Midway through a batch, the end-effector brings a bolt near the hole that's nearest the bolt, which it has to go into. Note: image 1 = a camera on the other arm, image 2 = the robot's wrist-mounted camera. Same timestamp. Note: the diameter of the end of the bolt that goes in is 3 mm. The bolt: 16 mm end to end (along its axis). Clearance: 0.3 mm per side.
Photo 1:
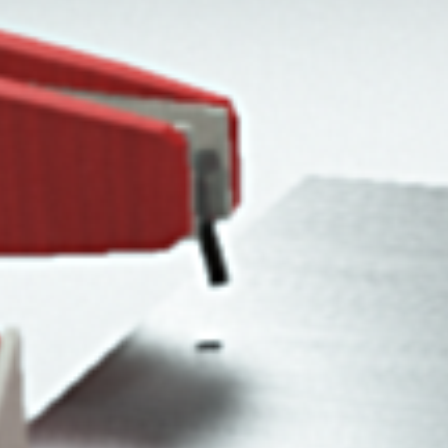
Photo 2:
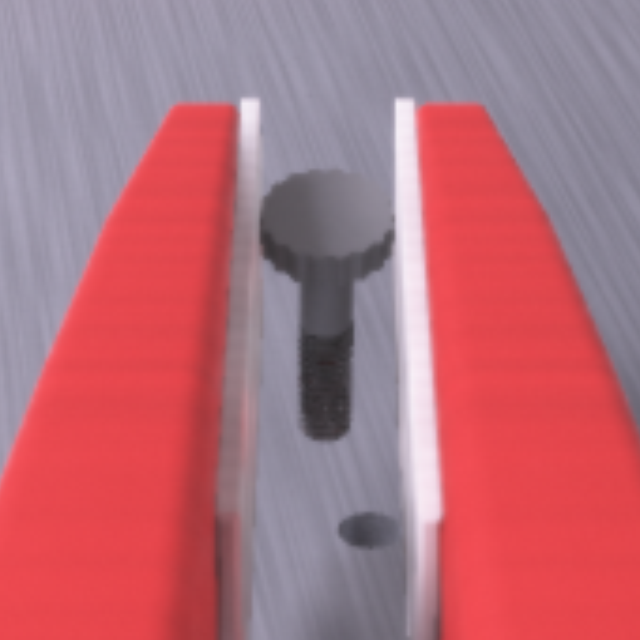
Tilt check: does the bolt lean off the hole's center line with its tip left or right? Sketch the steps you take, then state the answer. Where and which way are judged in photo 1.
Tip at [220, 285]
10 mm back along its center line: [199, 204]
If it were straight, that would be at [217, 204]
The difference has a component of 18.1 px left
At about 8.62 px/mm, that's 18.1 / 8.62 = 2.1 mm
Its back end leans asin(2.1 / 10) = 12° that way, so its tip points right
=> Right
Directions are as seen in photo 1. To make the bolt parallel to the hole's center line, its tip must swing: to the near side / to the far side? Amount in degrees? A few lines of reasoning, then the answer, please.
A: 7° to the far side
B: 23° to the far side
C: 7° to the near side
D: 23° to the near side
If it were straight, the bolt would be seen about 70° from end-on
It's seen about 77° from end-on
Its back end leans 77 - 70 = 7° to the far side, so its tip points to the near side
=> A
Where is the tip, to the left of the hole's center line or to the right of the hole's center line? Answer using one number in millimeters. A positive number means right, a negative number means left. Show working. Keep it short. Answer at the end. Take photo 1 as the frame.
Tip at [220, 285], hole at [209, 345]
Gap along the axis ≈ 6.7 mm
Pushed straight in, it lands at [222, 338]
Its miss has a component of 13.3 px right
Scale that way ≈ 8.5 px/mm
Offset = 13.3 / 8.5 = 1.6 mm
=> 1.6
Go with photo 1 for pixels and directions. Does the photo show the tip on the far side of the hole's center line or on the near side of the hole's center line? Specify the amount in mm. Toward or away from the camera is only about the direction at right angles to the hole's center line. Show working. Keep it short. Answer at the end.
Photo 1: tip at [220, 285], hole at [209, 345]
Photo 2: tip at [324, 424], hole at [369, 530]
Let g be the gap along the axis, d the offset away from photo 1's camera, and s the offset to the right in photo 1
s ≈ 1.6 mm
In photo 1 it looks 7.0 mm out along the axis: 0.93 g + 0.36 d = 7.0
In photo 2 it looks -2.5 mm across the axis (right is positive): -0.85 d - 0.53 s = -2.5
Solving: g = 6.8 mm, d = 1.9 mm
=> Far side, 1.9 mm
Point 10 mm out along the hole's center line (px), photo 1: [205, 265]
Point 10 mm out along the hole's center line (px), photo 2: [370, 376]
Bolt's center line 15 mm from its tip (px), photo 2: [327, 220]
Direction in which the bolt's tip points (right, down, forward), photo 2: [0.01, 0.79, 0.61]
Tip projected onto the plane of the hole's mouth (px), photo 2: [325, 527]
